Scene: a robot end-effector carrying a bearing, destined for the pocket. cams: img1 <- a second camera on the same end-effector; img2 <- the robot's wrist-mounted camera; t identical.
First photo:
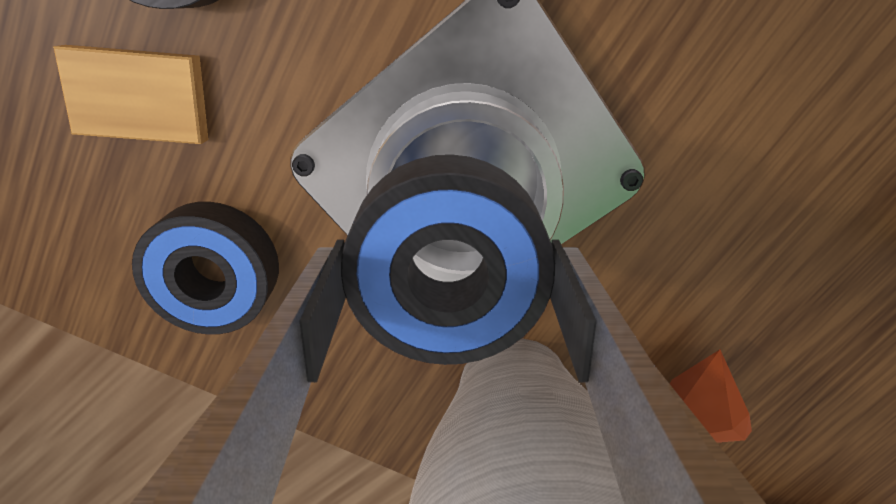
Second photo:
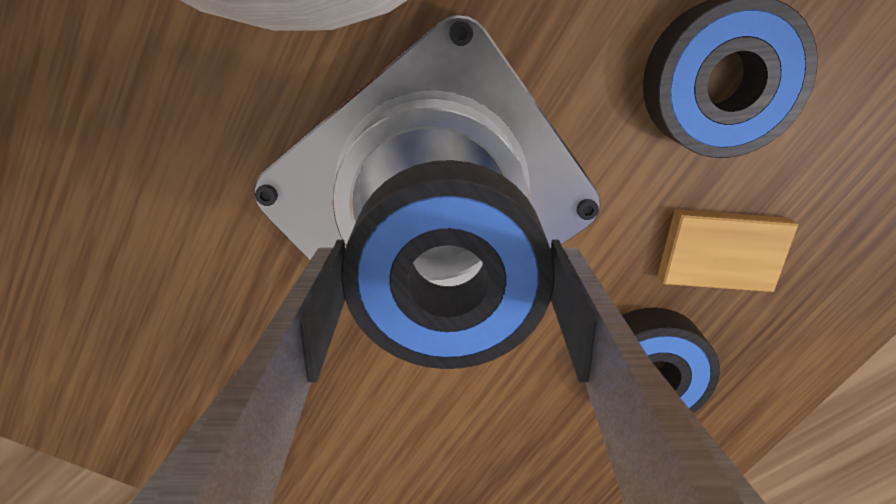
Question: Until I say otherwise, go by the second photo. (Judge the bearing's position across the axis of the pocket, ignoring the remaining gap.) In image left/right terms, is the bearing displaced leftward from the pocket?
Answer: No
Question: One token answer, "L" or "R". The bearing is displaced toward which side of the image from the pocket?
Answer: R
